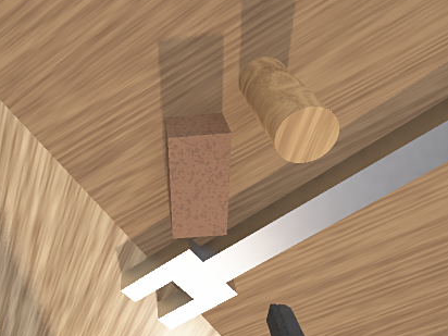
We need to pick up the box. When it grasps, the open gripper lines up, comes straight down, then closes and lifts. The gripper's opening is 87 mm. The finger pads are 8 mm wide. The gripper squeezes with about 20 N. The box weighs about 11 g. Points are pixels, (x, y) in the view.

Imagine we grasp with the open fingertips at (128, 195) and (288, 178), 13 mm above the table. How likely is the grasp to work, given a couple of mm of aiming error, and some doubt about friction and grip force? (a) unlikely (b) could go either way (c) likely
c
